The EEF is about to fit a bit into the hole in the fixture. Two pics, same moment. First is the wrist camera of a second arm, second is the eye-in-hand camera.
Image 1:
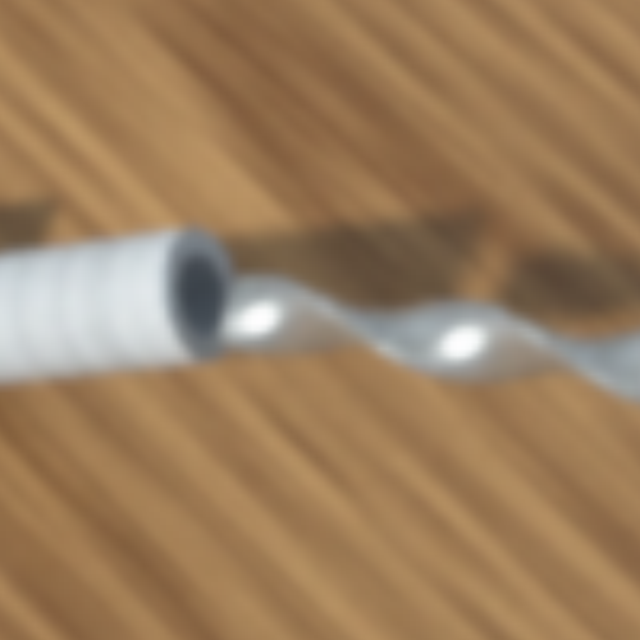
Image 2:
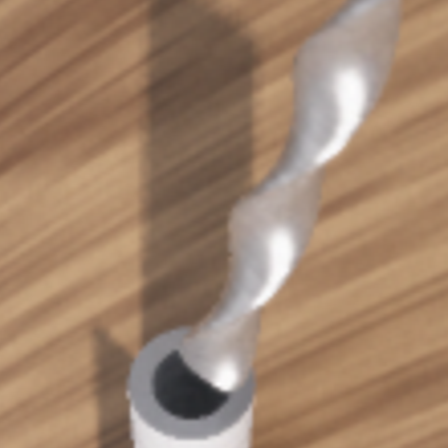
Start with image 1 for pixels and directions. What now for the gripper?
Tilt the bit's rear end 13.6° up in the image and 11.6° towards the camera, pivoting on its leading end. Move the bit 1 mm up in the image. Then guide it straight in.
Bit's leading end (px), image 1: (233, 310)
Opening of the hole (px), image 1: (201, 294)
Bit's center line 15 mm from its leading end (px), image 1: (431, 336)
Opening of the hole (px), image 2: (192, 382)
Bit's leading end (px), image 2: (210, 367)
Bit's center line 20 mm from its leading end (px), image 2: (284, 193)
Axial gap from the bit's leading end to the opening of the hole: 3 mm
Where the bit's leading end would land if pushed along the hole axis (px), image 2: (210, 381)
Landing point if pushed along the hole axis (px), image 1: (204, 313)

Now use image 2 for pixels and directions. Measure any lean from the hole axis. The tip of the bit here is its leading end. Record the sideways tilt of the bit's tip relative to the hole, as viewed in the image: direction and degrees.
Left, 13.3°

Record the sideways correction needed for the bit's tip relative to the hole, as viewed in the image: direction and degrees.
Right, 13.3°
